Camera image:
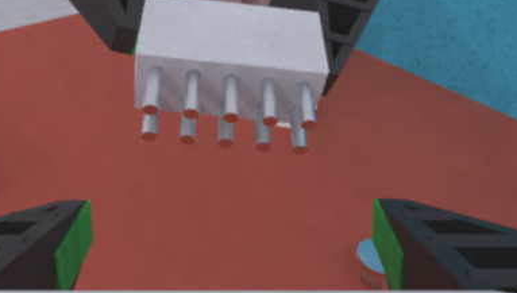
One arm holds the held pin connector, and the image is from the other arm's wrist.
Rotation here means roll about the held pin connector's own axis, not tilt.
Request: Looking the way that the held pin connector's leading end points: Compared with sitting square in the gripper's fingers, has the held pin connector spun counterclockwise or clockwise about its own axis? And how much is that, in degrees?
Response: Clockwise, 11.7°
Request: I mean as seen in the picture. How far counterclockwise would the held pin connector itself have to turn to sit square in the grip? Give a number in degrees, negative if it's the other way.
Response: -11.7
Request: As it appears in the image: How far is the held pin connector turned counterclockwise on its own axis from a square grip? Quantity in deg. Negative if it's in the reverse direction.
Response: 11.7
